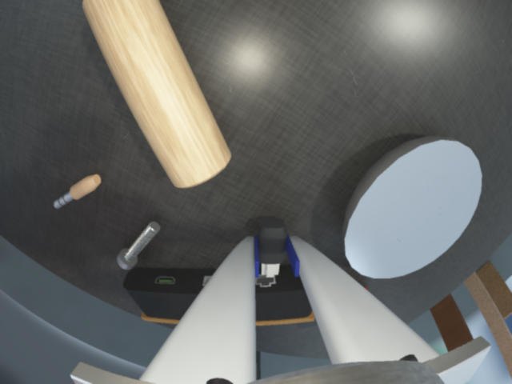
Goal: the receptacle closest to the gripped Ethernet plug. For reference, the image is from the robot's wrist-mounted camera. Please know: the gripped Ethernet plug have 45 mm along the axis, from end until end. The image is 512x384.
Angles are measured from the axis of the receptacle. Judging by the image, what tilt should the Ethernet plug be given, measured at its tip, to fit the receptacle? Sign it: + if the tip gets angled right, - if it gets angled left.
5°

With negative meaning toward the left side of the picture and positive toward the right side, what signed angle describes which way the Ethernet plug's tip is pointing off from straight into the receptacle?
-5°

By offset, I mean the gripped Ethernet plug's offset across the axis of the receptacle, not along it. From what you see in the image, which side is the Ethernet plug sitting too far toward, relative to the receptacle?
The right

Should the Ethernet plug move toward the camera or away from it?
toward
